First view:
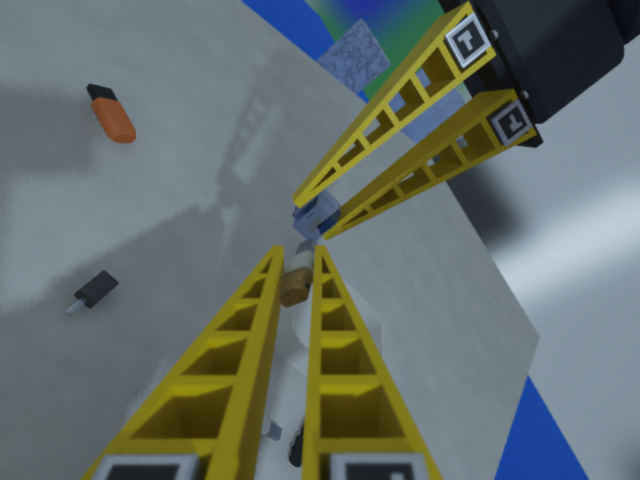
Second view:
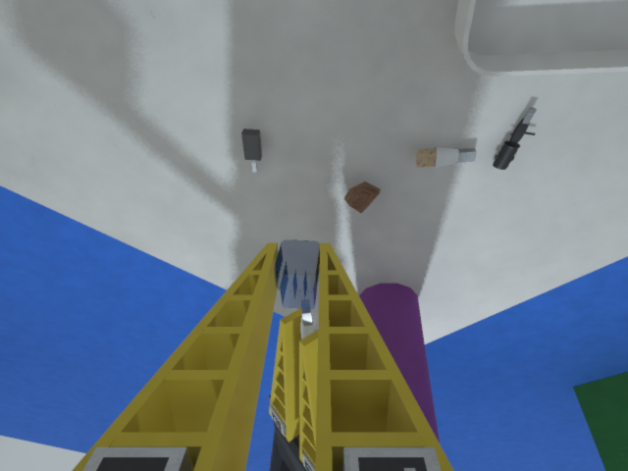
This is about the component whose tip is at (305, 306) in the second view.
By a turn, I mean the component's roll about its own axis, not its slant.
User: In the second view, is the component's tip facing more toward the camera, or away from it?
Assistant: toward
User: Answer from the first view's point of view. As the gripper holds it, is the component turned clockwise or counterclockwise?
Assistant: counterclockwise
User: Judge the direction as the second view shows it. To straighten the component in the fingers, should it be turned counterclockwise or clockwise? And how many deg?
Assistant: counterclockwise, 31°
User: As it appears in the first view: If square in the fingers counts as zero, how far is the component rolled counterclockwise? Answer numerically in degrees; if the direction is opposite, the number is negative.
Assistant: 31
